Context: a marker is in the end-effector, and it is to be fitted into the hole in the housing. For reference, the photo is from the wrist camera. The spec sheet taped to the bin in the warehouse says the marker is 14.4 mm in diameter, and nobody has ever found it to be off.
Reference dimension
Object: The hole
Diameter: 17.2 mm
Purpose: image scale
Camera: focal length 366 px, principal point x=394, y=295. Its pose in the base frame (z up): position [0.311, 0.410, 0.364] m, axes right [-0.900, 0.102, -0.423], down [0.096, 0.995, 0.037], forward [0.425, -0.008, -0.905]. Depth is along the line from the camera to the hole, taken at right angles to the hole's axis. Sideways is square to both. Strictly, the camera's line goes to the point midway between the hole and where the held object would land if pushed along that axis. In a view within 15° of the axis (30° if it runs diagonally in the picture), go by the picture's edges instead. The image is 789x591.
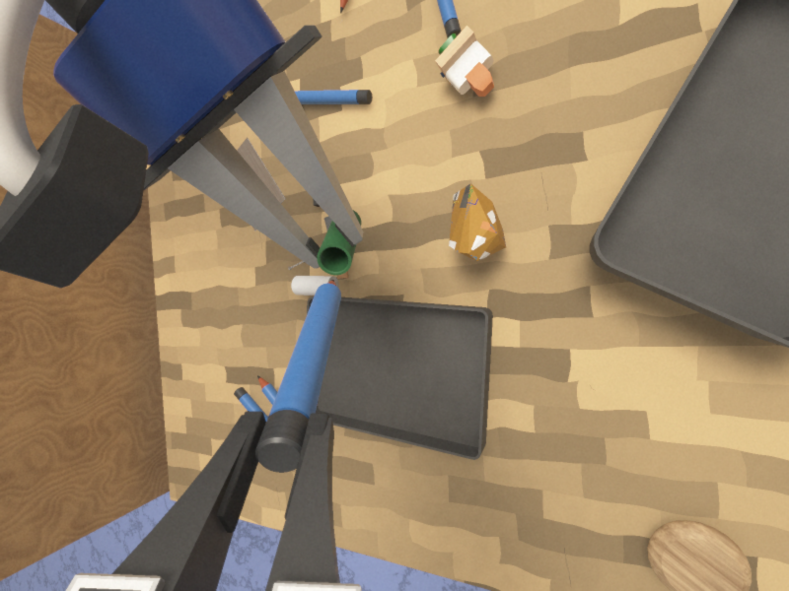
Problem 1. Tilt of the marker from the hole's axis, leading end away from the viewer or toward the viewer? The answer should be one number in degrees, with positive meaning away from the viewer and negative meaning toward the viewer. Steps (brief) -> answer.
Leading end at x=332, y=280
50 mm back along its center line: x=320, y=321
If it were straight, that would be at x=316, y=332
The difference has a component of 11.5 px toward the viewer
At about 1.56 px/mm, that's 11.5 / 1.56 = 7.4 mm
Its tail end leans asin(7.4 / 50) = 9° that way, so its leading end points away from the viewer
Final answer: 9
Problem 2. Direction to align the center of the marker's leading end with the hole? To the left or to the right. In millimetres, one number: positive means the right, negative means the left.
-3.0
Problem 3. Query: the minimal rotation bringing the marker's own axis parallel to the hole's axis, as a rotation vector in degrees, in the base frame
[-6, 4, -5]
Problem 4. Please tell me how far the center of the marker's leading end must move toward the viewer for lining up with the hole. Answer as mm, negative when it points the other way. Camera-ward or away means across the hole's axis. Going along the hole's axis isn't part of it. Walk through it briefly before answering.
Leading end at x=332, y=280, hole at x=334, y=260
Gap along the axis ≈ 7.7 mm
Pushed straight in, it lands at x=334, y=274
Its miss has a component of 13.2 px away from the viewer
Scale that way ≈ 1.38 px/mm
Offset = 13.2 / 1.38 = 9.6 mm
Final answer: 9.6
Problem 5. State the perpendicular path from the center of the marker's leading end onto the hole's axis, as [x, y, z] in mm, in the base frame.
[-3.6, -8.2, 4.5]
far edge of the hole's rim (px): x=330, y=271
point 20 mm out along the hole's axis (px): x=328, y=276
